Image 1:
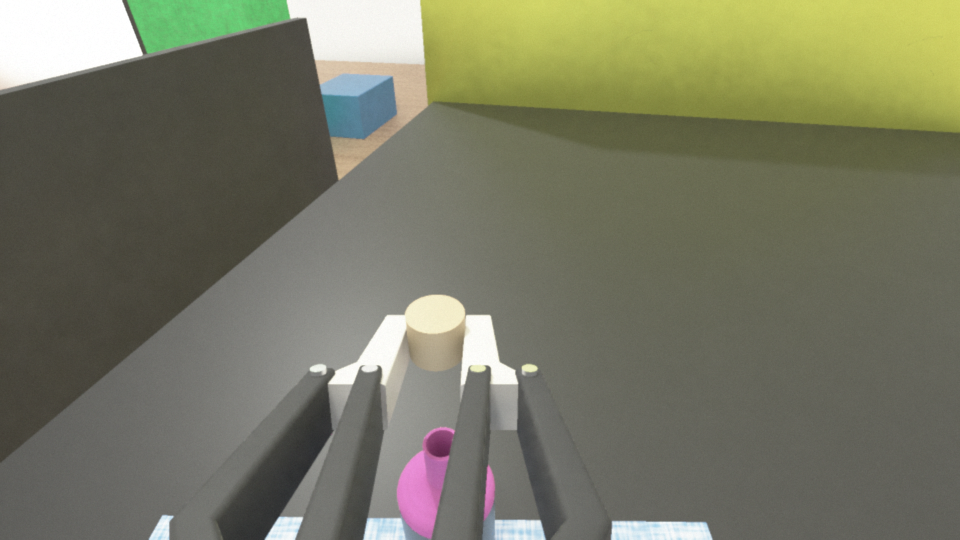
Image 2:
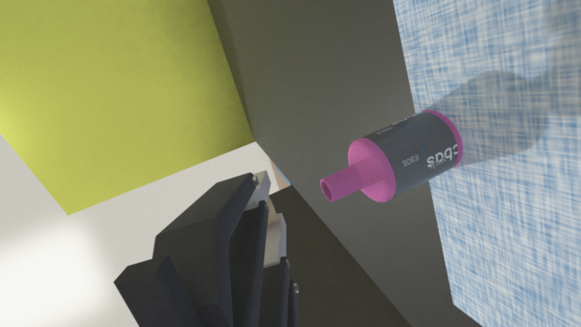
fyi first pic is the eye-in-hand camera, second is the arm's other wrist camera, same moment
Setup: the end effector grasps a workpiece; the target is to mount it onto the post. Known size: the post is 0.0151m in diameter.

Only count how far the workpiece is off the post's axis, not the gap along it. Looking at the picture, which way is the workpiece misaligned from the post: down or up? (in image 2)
Up
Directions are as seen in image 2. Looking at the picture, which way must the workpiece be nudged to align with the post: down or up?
Down
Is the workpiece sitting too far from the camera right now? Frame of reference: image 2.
Yes
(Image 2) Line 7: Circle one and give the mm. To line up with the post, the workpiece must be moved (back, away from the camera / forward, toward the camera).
Forward, toward the camera, 17.5 mm
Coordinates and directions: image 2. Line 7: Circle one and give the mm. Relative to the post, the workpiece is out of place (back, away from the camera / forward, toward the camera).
Back, away from the camera, 17.5 mm
